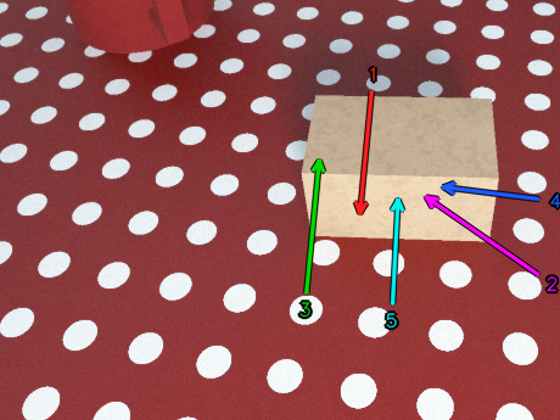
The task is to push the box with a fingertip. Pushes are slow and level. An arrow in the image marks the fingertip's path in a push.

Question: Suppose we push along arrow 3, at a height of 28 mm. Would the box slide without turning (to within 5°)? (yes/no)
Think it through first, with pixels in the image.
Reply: The push goes from (306, 292) to (319, 160).
In the image, it goes mostly up.
The center of mass is at (401, 167). Projected to the push's height, it's at (401, 154).
The push's line passes left of the center of mass.
Pushing up, left of the center of mass, turns it clockwise.
Answer: no
